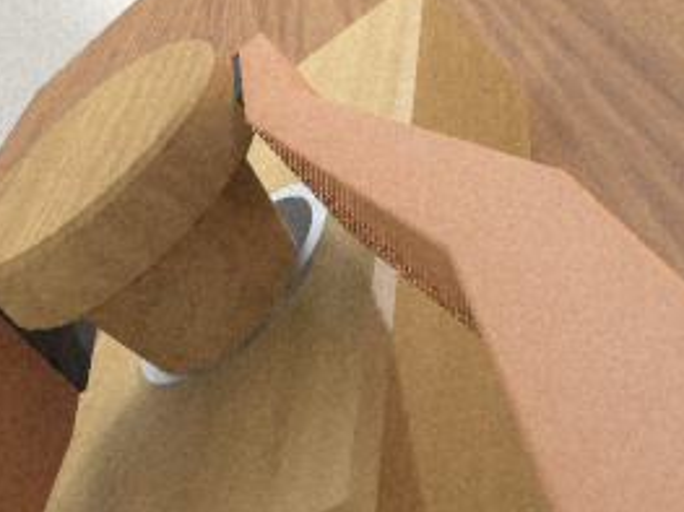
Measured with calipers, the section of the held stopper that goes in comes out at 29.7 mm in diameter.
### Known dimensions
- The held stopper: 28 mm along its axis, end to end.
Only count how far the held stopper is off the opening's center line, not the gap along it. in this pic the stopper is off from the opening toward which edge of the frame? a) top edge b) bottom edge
b

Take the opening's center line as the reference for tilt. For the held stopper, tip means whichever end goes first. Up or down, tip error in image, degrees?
Down 2°

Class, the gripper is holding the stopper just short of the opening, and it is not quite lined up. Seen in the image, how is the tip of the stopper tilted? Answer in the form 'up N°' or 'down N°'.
down 2°

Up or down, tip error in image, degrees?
Down 2°

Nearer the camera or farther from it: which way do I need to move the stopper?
Farther from it.

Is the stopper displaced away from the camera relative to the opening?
No

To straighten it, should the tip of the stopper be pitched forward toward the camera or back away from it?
The tip should be pitched forward toward the camera.

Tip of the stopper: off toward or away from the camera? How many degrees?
Away, 6°

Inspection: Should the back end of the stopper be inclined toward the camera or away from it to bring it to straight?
The back end should be inclined 6° away from the camera.
